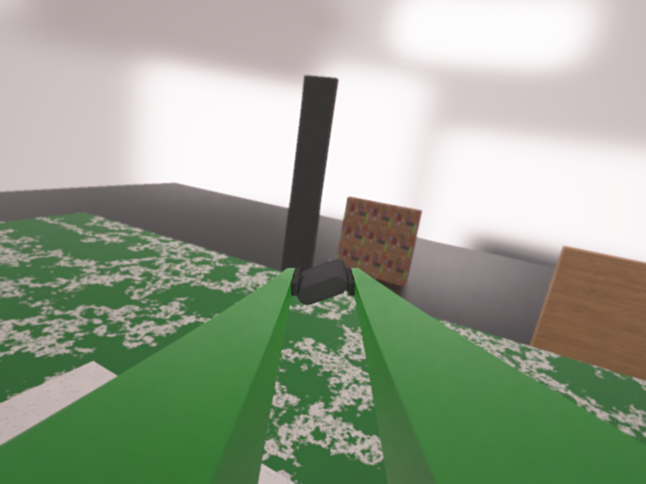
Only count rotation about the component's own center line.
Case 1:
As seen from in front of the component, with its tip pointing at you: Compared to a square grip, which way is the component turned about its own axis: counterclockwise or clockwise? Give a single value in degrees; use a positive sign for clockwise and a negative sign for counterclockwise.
+21
